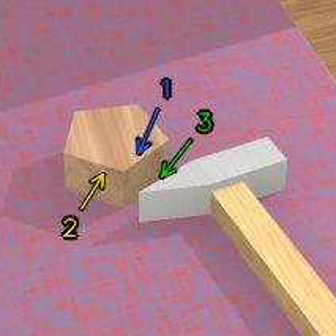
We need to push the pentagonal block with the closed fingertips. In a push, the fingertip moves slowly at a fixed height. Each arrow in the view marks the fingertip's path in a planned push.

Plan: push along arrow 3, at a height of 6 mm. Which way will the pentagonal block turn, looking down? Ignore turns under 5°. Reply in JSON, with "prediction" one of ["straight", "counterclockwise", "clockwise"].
{"prediction": "clockwise"}
